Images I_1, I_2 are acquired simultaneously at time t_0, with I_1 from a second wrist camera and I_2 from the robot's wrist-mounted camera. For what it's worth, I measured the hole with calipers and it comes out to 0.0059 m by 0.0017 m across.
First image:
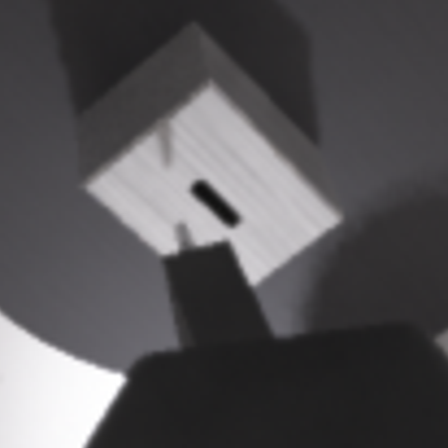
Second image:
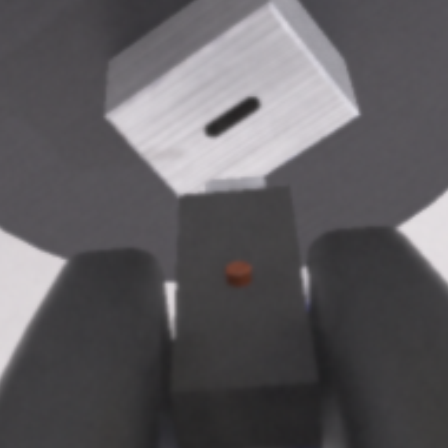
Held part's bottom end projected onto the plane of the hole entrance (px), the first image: (177, 208)

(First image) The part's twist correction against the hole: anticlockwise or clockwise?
The twist correction is anticlockwise.

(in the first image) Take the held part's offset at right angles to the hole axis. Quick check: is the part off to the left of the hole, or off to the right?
It's off to the left.

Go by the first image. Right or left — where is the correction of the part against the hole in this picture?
Right
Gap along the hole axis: 5.7 mm

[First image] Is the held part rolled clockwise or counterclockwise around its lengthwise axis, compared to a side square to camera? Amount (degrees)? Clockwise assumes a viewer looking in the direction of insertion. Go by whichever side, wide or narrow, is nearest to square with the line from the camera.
10° clockwise
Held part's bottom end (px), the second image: (235, 182)
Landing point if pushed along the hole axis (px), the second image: (231, 148)
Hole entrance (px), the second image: (232, 117)
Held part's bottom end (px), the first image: (184, 248)
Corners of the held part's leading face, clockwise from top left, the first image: (173, 222), (185, 219), (194, 272), (183, 275)
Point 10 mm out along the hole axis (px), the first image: (232, 275)
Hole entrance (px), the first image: (216, 204)
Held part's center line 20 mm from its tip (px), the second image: (241, 301)

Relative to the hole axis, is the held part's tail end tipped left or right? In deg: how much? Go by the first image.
7° right

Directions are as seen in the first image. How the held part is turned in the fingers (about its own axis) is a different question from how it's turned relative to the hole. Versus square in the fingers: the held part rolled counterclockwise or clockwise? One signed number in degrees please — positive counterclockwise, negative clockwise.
0
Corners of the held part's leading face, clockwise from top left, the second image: (205, 180), (264, 175), (264, 185), (206, 189)
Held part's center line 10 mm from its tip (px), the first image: (214, 320)
